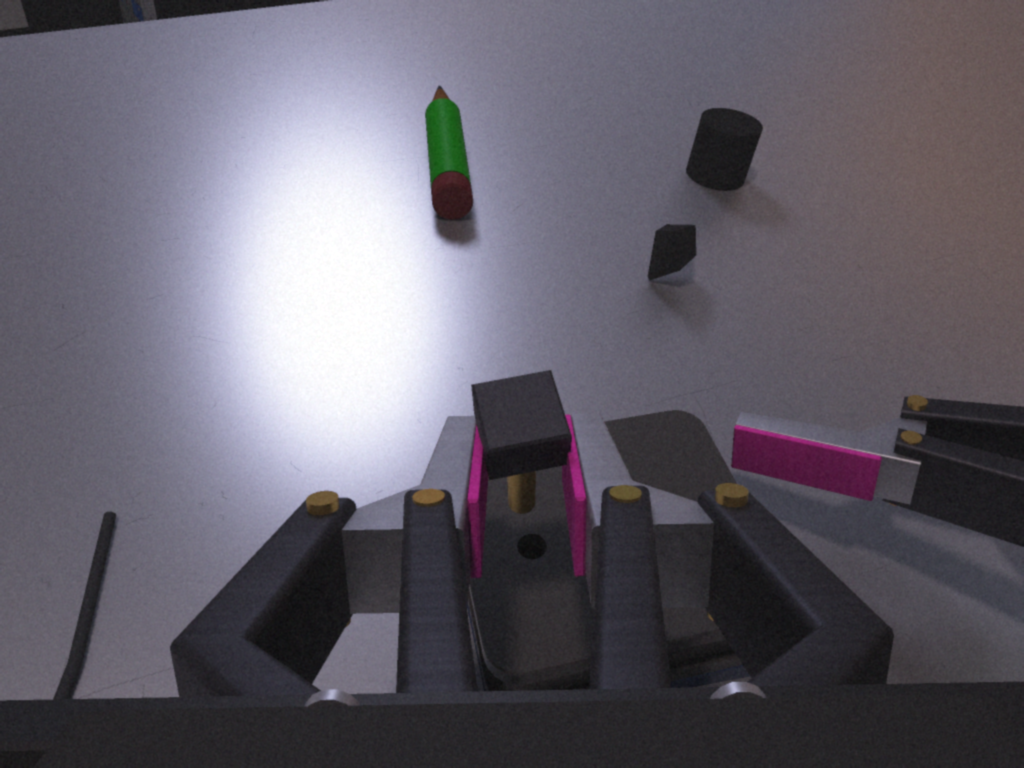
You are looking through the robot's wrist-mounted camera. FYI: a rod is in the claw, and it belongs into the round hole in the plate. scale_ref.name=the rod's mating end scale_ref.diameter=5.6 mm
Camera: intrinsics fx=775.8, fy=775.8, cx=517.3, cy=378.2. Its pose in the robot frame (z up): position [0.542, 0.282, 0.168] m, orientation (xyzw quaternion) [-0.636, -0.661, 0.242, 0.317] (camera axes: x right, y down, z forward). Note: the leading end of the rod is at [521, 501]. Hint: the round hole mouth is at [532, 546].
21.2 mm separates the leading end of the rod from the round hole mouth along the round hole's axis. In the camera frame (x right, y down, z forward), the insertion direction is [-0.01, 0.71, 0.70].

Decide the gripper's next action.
Swing the rod's rear end 9 degrees to the far side, pivoting on its leading end. Move the rod 2.4 mm right and 3.3 mm to the far side. Then slide it straight in.
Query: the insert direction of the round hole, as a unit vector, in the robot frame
[-0.02, 0.11, -0.99]
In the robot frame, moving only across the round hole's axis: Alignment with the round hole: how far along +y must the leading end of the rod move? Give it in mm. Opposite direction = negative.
+2.5
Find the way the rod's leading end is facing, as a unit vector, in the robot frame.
[-0.17, 0.12, -0.98]
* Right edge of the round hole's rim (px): [546, 546]
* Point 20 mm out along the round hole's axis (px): [533, 492]
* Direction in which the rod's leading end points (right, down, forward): [0.01, 0.60, 0.80]
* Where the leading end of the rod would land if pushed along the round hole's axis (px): [521, 558]
